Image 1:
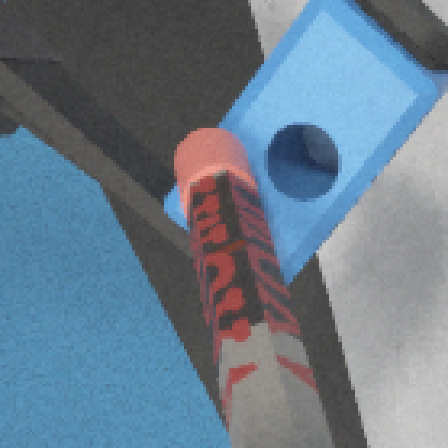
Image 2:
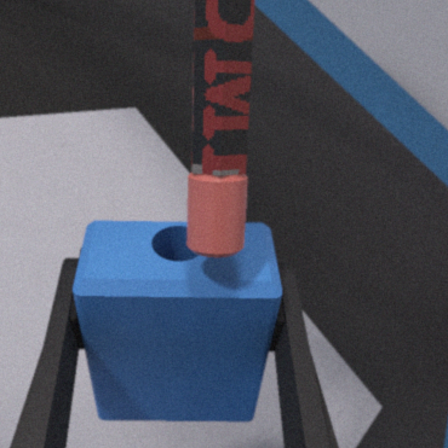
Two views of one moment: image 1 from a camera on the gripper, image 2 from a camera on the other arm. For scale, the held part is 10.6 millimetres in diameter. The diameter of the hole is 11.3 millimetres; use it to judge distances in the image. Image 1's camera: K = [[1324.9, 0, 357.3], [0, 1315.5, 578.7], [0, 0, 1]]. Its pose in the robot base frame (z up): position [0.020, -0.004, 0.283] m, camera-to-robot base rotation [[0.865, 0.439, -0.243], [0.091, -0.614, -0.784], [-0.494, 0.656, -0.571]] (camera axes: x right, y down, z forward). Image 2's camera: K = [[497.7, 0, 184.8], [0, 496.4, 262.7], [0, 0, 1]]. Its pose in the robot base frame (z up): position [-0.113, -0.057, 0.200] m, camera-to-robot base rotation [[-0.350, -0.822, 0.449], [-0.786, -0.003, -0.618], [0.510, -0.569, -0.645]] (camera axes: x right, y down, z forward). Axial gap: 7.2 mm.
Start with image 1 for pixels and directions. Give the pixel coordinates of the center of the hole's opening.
(302, 162)
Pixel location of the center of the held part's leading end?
(210, 160)
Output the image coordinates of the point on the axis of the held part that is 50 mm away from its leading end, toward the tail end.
(254, 337)
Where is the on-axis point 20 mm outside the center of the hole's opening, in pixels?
(274, 184)
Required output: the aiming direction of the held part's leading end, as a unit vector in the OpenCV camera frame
[-0.18, -0.65, 0.74]
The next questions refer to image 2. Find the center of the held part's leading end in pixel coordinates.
(215, 250)
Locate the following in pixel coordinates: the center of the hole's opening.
(178, 243)
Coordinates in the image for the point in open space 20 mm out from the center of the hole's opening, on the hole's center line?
(179, 160)
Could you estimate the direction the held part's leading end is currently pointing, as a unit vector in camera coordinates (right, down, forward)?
[-0.01, 0.94, 0.33]
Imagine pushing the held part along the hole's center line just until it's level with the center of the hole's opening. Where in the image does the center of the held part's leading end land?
(212, 277)
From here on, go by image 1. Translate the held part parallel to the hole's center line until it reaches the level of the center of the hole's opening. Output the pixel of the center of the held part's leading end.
(222, 153)
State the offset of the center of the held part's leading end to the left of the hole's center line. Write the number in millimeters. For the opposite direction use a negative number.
12.1
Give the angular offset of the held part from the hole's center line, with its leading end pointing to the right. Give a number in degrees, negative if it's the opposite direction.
-19
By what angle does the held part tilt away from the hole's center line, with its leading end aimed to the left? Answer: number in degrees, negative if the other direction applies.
19
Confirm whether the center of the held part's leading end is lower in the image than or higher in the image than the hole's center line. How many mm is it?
Higher, 1.0 mm
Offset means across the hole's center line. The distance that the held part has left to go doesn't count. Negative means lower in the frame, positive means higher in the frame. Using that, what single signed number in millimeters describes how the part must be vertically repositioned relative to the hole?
-1.0 mm
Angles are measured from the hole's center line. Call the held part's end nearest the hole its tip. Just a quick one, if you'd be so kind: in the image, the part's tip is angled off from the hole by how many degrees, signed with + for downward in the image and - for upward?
-15°
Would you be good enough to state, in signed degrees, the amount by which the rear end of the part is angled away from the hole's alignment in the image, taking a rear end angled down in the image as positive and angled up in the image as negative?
+15°
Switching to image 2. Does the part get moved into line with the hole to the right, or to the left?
left
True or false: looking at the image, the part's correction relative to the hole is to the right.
False
